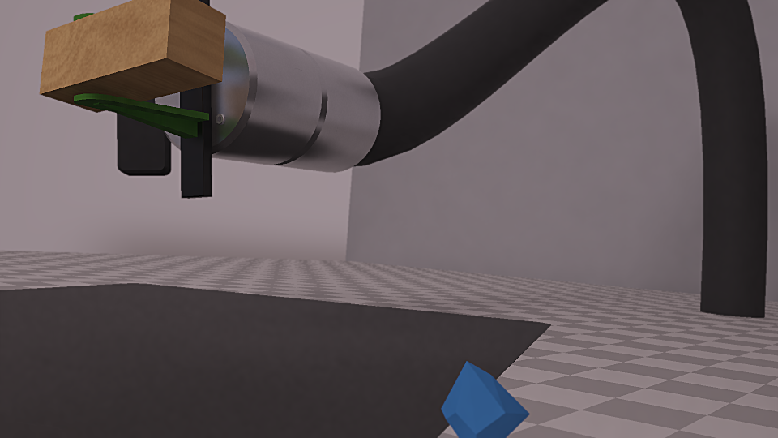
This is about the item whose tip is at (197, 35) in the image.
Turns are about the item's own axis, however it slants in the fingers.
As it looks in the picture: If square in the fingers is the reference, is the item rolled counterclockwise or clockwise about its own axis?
Clockwise
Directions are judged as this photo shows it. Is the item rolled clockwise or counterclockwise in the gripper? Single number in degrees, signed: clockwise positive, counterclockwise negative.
8
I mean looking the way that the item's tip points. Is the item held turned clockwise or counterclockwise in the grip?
Counterclockwise
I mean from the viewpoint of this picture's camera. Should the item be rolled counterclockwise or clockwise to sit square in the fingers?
Counterclockwise
